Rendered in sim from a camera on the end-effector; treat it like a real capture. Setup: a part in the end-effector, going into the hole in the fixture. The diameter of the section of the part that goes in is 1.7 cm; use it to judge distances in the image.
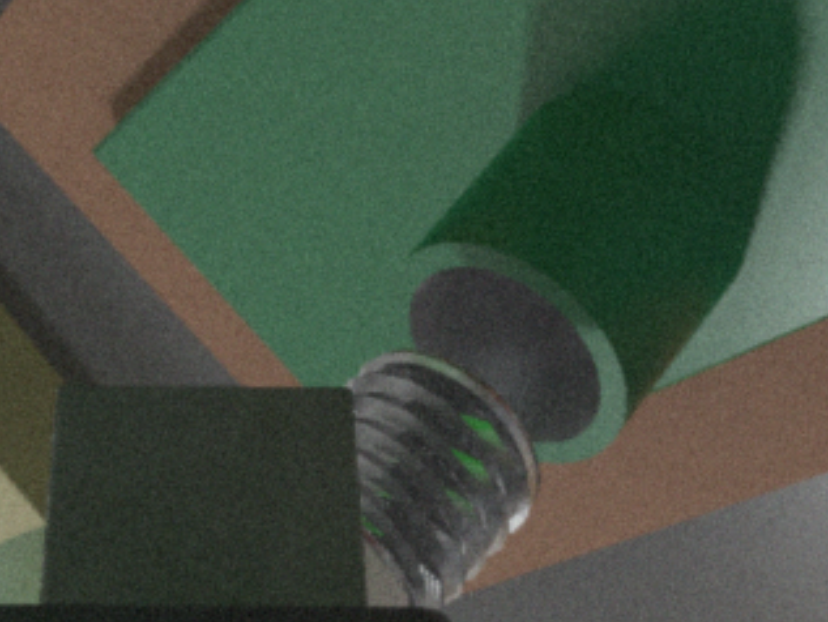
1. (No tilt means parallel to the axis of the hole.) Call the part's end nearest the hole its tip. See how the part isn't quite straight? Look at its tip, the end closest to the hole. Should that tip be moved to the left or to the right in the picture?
Left

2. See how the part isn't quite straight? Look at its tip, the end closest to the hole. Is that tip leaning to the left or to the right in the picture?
Right

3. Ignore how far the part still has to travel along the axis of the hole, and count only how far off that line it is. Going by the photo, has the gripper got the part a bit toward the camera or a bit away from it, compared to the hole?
A bit toward the camera, 3.3 mm.

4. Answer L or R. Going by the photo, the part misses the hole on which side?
R

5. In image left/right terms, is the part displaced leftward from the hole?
No

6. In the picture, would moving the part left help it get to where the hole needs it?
Yes
